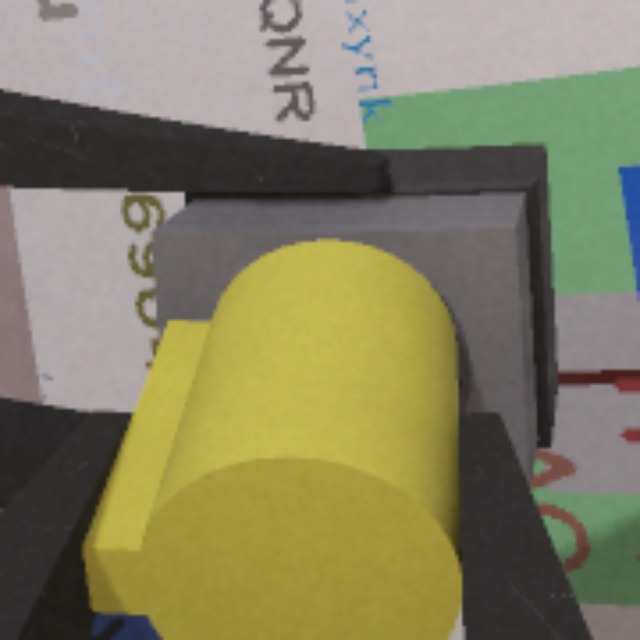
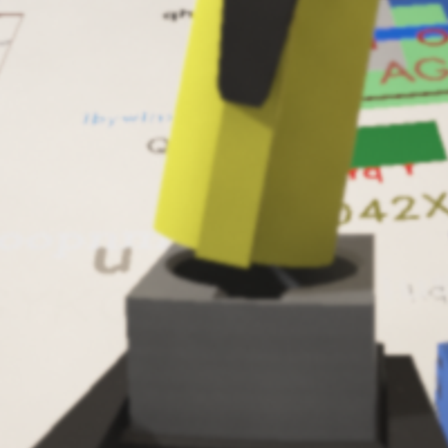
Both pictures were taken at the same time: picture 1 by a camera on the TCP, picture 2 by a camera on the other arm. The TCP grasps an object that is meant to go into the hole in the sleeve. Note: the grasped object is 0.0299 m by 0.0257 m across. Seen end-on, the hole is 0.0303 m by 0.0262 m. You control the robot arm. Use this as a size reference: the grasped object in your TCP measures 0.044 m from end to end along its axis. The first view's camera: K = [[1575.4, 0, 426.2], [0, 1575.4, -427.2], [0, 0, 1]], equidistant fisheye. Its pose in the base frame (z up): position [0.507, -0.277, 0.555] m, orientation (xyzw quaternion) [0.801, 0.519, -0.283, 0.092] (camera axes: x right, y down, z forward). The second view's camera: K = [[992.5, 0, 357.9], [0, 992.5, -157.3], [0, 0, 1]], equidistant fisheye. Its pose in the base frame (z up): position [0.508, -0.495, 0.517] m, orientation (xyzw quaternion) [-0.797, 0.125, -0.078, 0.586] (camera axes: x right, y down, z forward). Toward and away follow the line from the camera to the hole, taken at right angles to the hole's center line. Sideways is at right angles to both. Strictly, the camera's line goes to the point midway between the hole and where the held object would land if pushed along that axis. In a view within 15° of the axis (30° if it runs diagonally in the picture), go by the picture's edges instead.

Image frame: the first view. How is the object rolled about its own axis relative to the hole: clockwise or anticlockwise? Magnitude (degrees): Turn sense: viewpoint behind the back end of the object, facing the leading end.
clockwise, 1.9 deg
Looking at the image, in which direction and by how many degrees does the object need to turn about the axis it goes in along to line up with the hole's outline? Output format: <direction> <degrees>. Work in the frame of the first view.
counterclockwise 1.9
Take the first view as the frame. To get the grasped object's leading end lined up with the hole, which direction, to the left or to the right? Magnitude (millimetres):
right, 1.6 mm
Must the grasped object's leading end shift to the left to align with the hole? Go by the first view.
no
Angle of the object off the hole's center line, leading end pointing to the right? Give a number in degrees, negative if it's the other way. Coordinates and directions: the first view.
-10.1
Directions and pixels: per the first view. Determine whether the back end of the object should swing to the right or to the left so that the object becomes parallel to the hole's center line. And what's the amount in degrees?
left, 10.1 deg
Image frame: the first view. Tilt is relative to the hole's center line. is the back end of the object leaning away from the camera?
yes
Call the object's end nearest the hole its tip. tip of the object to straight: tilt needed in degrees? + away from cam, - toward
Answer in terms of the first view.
+6.2°
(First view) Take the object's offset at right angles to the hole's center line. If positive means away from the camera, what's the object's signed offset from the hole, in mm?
-2.6 mm
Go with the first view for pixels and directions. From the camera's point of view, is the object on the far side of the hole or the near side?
The near side
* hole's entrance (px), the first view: (338, 369)
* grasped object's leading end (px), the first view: (332, 349)
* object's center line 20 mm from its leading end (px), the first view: (319, 443)
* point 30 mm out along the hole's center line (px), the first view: (282, 465)
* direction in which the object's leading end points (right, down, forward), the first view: [0.01, 0.02, 1.00]
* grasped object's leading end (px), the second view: (242, 243)
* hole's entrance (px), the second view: (264, 263)
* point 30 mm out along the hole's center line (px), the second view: (261, 53)
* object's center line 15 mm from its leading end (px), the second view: (261, 141)
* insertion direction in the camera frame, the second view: [0.01, 0.99, -0.16]
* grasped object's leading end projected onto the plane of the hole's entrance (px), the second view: (243, 262)
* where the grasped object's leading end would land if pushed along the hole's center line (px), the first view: (337, 342)
